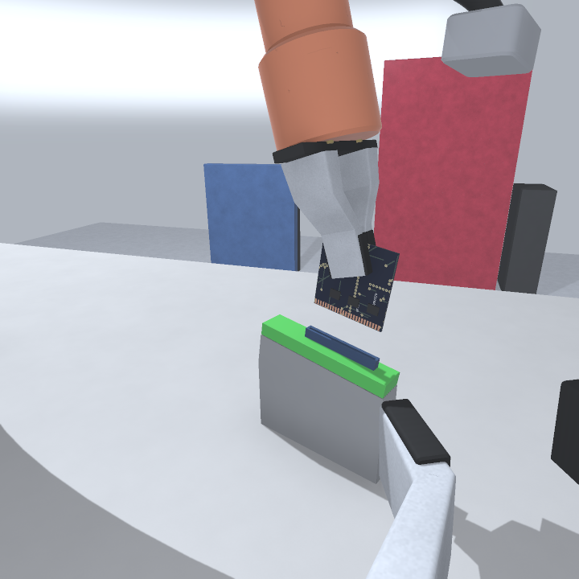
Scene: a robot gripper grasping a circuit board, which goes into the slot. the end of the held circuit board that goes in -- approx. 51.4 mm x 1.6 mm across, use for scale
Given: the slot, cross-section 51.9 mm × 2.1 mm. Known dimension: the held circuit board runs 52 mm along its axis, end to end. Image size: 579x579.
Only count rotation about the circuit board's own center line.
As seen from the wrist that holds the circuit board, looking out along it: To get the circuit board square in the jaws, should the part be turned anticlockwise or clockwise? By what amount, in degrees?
3° anticlockwise
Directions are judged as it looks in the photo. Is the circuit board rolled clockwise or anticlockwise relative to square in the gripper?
Clockwise
